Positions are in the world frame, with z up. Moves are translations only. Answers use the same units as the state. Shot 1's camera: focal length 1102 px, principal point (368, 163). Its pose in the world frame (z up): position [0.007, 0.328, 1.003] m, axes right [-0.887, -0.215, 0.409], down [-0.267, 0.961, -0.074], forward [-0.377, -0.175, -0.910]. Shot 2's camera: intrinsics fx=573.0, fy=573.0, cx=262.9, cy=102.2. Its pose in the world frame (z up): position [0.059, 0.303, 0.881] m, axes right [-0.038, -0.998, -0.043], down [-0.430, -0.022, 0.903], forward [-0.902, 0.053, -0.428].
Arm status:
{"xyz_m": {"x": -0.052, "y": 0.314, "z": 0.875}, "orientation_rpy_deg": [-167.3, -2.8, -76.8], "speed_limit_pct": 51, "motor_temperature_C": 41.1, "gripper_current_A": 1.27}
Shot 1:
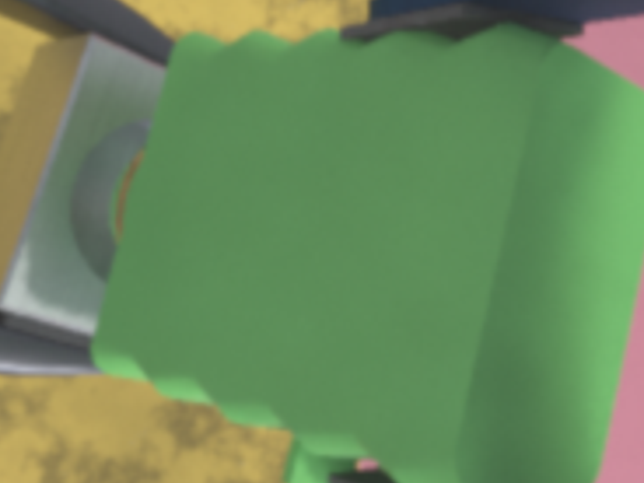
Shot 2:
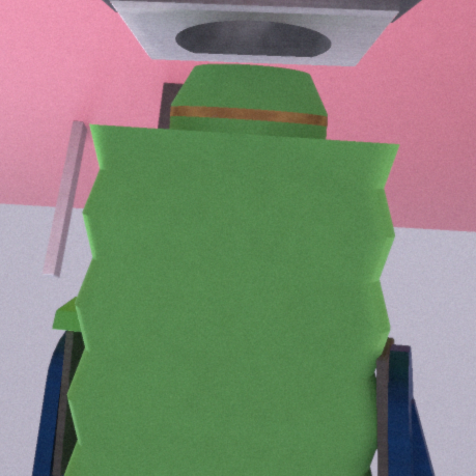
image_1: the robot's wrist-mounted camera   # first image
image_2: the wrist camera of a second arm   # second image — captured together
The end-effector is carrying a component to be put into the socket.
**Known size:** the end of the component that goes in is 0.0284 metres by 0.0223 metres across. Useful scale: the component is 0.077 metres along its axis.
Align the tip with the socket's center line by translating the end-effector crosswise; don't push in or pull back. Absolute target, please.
{"x": -0.052, "y": 0.314, "z": 0.875}
